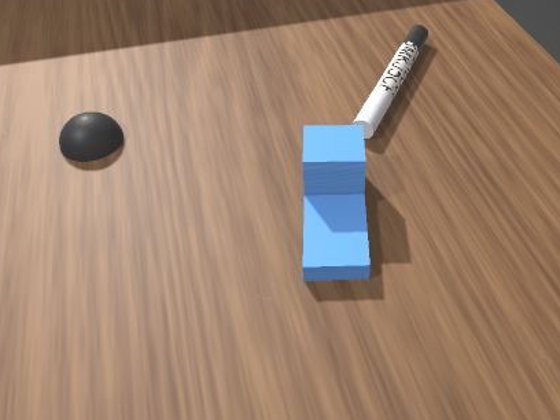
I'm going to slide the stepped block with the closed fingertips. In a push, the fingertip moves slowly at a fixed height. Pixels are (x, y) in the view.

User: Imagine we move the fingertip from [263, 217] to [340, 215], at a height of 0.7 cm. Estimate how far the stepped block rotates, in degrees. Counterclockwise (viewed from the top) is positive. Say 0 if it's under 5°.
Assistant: 37
